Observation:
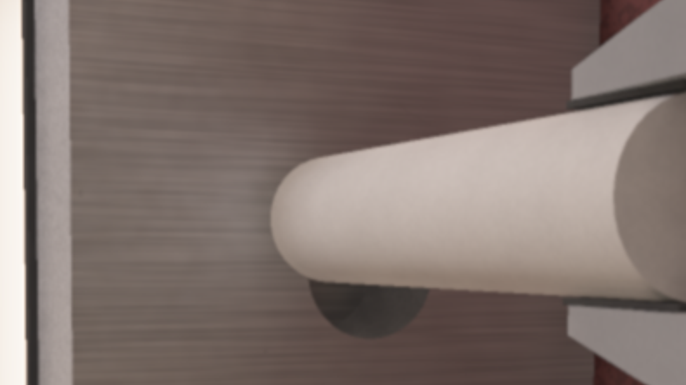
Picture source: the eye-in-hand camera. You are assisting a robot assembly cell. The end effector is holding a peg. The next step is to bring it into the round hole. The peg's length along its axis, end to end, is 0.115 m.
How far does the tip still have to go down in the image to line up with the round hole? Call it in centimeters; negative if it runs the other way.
1.0
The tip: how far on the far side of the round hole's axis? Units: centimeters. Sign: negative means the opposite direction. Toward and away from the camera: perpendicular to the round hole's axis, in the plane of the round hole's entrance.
-0.8
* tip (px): [329, 219]
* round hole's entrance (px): [371, 272]
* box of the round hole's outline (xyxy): [308, 205, 431, 338]
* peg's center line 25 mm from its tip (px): [382, 216]
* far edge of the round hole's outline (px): [431, 271]
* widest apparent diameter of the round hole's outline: 134 px
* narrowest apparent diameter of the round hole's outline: 123 px
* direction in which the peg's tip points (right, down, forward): [-0.42, -0.06, 0.91]
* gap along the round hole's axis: 0.0 cm
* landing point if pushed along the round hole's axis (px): [329, 219]
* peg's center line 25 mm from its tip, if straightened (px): [382, 216]
